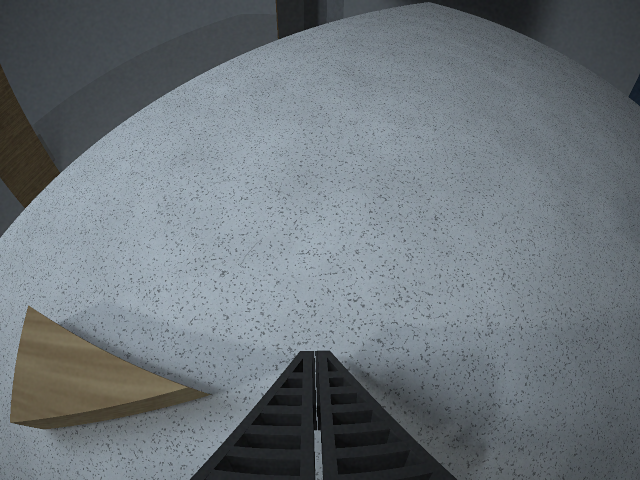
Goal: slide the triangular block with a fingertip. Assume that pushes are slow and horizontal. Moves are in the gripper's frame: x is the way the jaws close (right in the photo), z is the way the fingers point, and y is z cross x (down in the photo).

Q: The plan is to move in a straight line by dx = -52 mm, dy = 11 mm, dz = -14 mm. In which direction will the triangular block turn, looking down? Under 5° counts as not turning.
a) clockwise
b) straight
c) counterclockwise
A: b

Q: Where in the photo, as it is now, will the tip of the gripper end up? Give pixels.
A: [176, 404]
